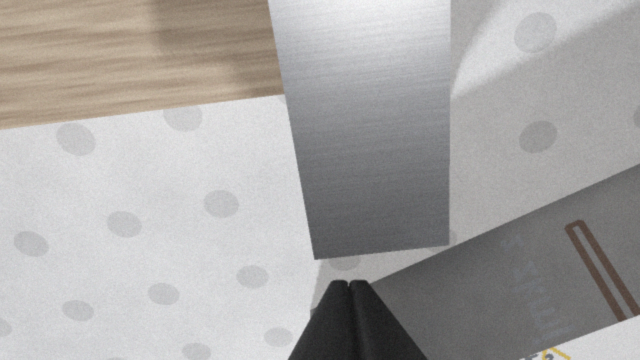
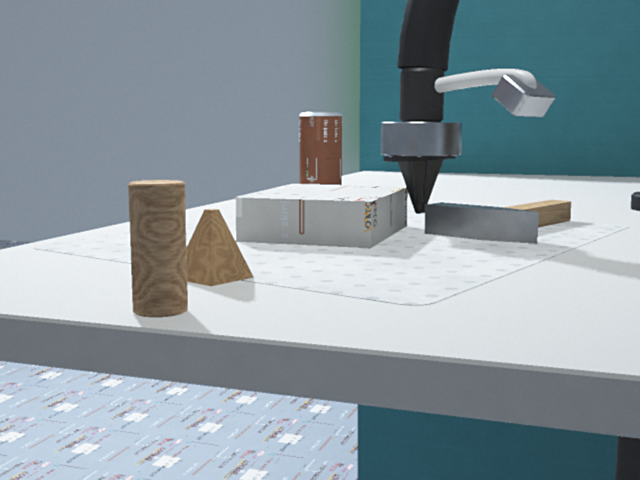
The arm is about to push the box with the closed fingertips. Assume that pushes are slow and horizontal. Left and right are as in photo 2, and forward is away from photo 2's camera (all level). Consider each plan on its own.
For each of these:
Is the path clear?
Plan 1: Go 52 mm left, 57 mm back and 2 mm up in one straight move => No
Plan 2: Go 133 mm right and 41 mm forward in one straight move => No
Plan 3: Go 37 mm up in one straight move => Yes
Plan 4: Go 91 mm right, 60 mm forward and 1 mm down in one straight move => Yes
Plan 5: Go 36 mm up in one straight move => Yes
